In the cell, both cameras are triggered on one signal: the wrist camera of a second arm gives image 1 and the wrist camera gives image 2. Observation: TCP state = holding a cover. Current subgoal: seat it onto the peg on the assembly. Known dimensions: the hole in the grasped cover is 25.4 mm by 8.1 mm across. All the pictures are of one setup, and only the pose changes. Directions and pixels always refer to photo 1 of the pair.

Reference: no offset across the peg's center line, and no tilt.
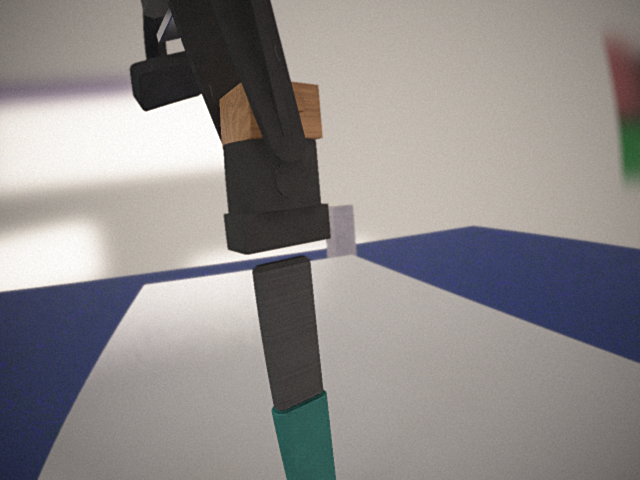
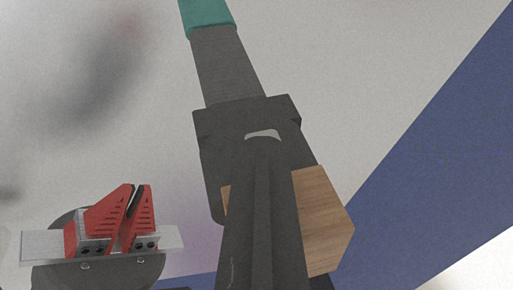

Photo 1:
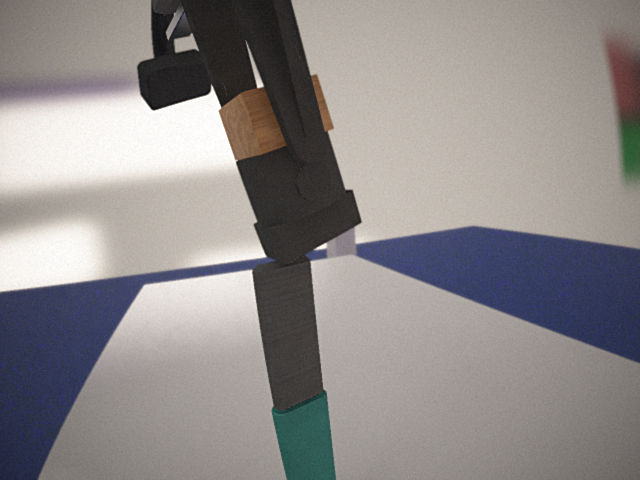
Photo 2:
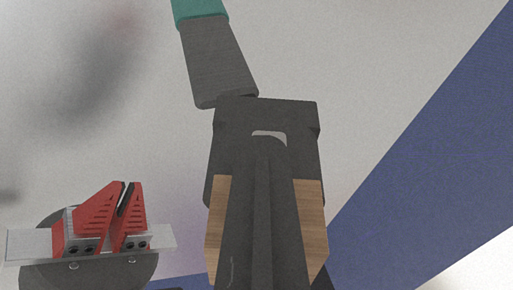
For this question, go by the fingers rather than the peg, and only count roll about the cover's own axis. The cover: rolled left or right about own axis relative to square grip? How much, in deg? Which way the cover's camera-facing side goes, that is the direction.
left, 4°
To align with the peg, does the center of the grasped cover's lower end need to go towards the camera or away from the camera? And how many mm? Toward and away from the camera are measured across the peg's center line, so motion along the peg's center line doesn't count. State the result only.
towards, 2.5 mm
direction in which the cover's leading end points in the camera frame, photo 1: [0.29, 0.90, 0.33]

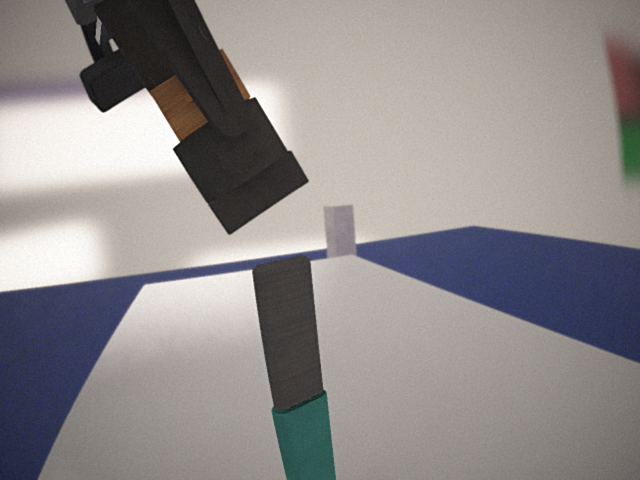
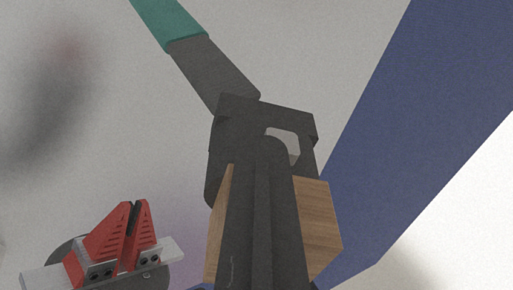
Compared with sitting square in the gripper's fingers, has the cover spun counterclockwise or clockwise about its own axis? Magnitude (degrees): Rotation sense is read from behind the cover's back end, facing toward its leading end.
clockwise, 18°
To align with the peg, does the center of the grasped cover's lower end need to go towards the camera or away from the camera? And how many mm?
towards, 6.4 mm
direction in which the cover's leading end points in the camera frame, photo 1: [0.48, 0.80, 0.36]
